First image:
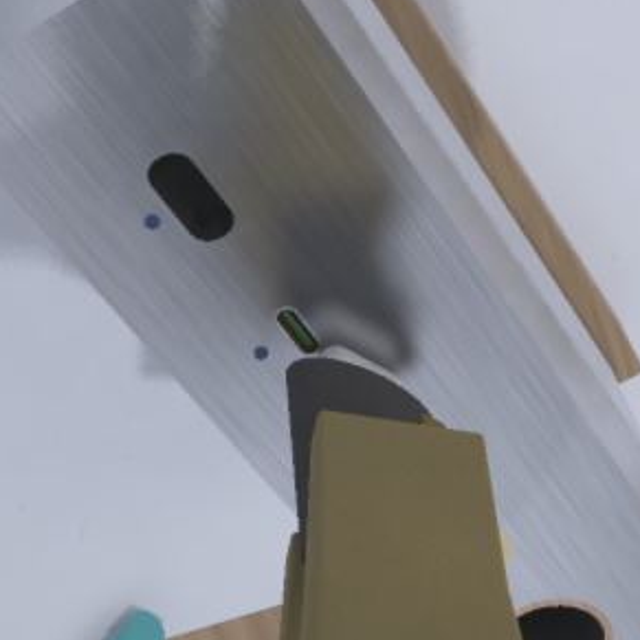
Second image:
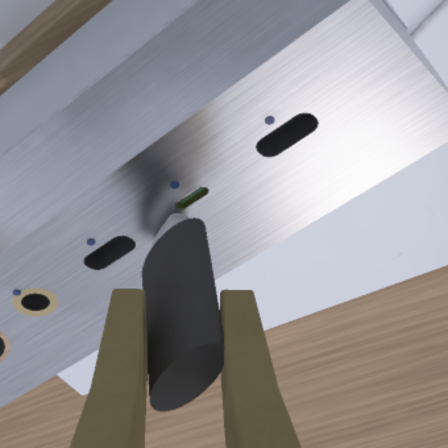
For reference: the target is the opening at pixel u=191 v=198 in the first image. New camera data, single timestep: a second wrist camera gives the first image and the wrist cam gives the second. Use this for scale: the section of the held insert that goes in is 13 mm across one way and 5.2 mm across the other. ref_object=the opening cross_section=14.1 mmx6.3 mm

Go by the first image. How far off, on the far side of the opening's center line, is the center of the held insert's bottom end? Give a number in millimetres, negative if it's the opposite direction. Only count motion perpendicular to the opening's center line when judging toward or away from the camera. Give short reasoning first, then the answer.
The first image: tip at (357, 373), opening at (191, 198)
The second image: tip at (170, 231), opening at (286, 135)
Let g be the gap along the axis, d the offset away from the first image's camera, and s the offset to the right in the first image
s ≈ 19.7 mm
In the first image it looks 22.9 mm out along the axis: 0.53 g + 0.84 d - 0.11 s = 22.9
In the second image it looks 12.5 mm out along the axis: 0.69 g - 0.09 d + 0.71 s = 12.5
Solving: g = 1.6 mm, d = 28.8 mm
Final answer: 28.8
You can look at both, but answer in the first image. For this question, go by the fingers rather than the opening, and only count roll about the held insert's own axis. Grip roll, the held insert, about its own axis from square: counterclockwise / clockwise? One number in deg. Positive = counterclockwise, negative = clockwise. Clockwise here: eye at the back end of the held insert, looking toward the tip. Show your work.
Across its tip, its midline runs from (320, 353) to (393, 392)
Square in the fingers, that would run from (312, 370) to (401, 376)
So it's rolled about 27° clockwise
Final answer: -27
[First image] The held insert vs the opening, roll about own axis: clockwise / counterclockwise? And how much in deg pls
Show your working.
Across its tip, its midline runs from (320, 353) to (393, 392)
Matched to the opening, that would run from (334, 343) to (380, 402)
So it's rolled about 23° counterclockwise
Final answer: counterclockwise, 23°
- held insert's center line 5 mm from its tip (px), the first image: (362, 398)
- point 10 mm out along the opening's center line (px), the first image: (189, 243)
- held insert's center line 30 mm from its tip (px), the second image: (184, 359)
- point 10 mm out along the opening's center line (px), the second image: (299, 170)
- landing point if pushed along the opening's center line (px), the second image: (170, 226)
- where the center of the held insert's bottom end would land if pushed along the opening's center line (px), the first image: (356, 366)
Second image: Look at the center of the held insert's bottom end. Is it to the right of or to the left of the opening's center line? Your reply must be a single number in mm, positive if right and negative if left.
-28.5
